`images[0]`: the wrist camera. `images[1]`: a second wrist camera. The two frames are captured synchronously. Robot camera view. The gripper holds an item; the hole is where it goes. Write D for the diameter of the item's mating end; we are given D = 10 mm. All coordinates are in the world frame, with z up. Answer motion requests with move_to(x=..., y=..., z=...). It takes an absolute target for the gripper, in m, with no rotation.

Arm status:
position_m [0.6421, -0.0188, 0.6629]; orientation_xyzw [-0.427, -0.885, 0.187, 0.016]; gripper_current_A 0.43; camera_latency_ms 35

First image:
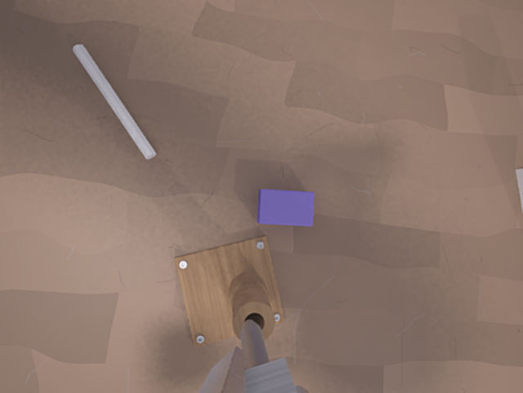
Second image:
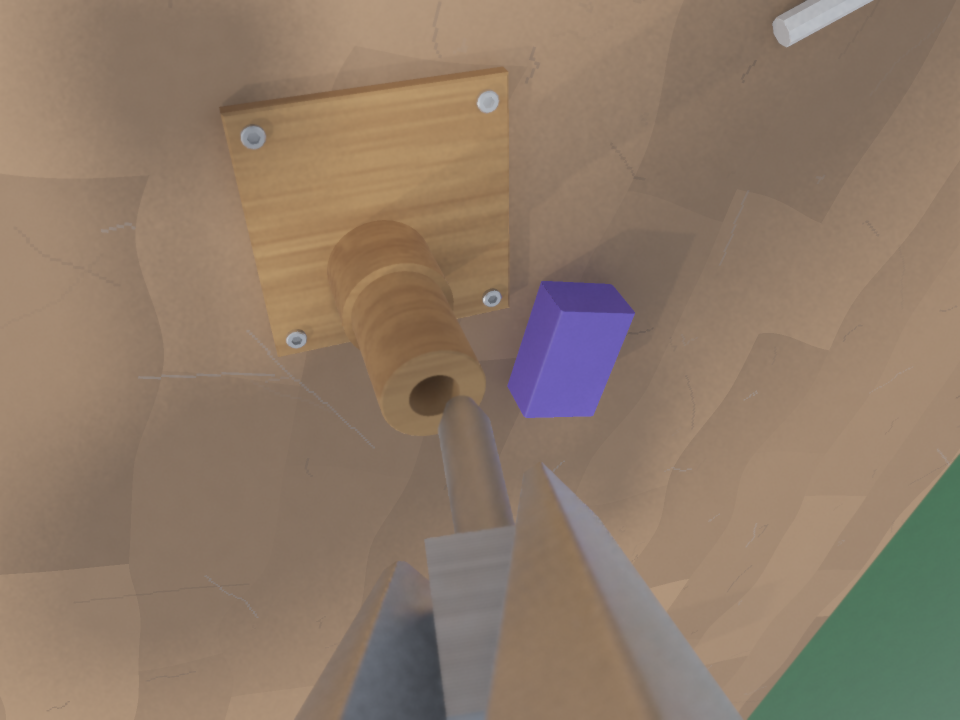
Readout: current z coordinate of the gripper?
0.6629
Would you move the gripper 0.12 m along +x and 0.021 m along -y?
move_to(x=0.7621, y=-0.0398, z=0.6629)
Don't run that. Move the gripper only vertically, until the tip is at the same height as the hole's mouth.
move_to(x=0.6421, y=-0.0188, z=0.6555)
